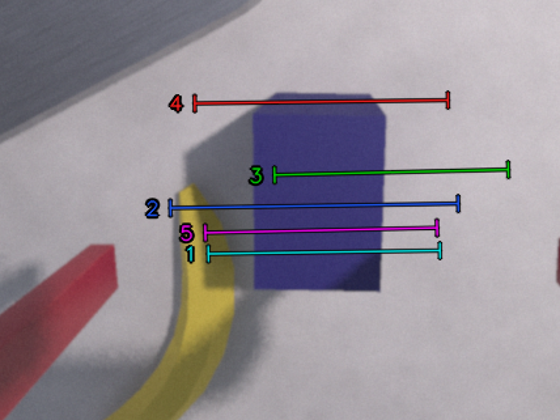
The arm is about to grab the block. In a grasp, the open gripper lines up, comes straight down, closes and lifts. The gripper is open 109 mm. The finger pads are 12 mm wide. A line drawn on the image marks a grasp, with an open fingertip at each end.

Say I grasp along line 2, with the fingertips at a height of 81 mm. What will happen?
The fingers miss it, and close on air.
